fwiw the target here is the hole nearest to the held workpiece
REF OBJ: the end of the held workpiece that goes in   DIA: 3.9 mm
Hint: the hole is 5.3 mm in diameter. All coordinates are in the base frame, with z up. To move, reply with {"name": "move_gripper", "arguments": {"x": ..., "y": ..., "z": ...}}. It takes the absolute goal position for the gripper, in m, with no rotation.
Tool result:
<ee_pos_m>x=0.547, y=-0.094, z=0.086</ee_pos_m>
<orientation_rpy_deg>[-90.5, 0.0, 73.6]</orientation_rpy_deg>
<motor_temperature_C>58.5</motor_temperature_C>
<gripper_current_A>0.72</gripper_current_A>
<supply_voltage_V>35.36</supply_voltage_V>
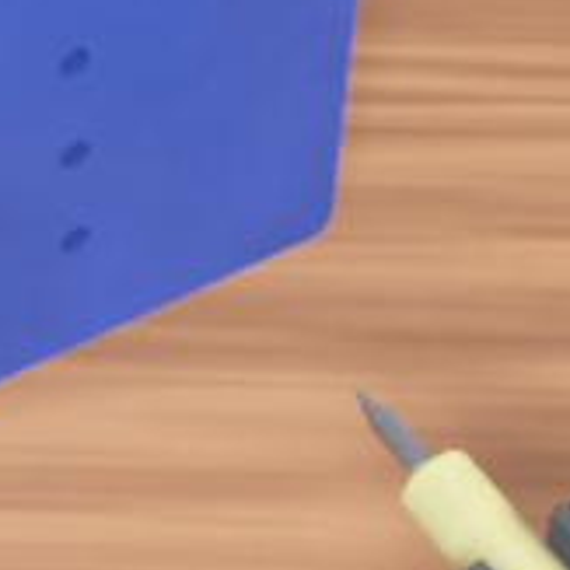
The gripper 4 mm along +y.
{"name": "move_gripper", "arguments": {"x": 0.547, "y": -0.090, "z": 0.086}}
